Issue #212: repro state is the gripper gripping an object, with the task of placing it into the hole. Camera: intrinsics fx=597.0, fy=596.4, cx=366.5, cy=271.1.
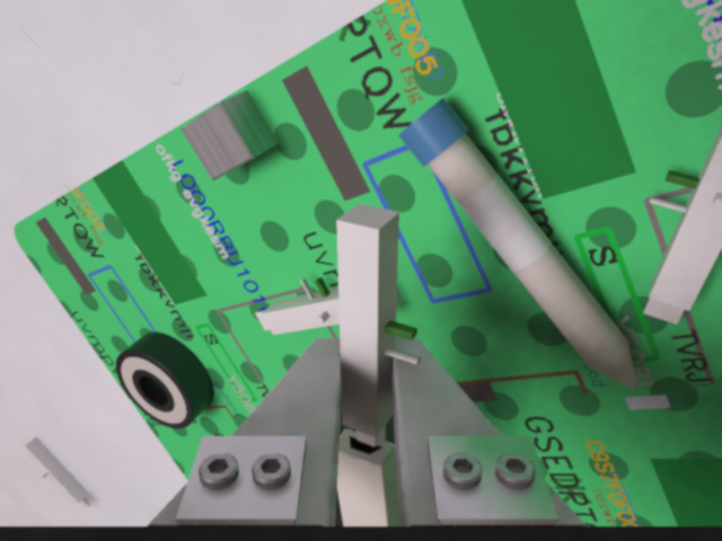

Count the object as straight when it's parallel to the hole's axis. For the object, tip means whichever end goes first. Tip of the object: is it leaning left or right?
Left.
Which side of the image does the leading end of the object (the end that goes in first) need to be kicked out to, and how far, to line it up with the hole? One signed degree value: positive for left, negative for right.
-5°
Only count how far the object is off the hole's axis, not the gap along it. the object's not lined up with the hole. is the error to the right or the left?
to the right
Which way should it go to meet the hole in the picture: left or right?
Left
